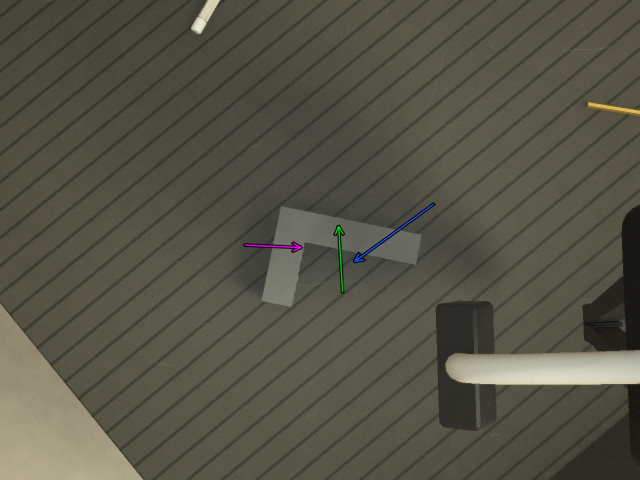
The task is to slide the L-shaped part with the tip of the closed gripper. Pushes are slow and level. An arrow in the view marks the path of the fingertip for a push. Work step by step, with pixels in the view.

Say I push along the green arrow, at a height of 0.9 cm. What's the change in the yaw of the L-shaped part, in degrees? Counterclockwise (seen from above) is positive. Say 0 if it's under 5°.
Center of mass: (327, 247)
Path: (342, 292) to (338, 226)
Looking along the push, its line passes 0.9 cm right of the center of mass.
Pushing on the right turns it counterclockwise.
Answer: 19
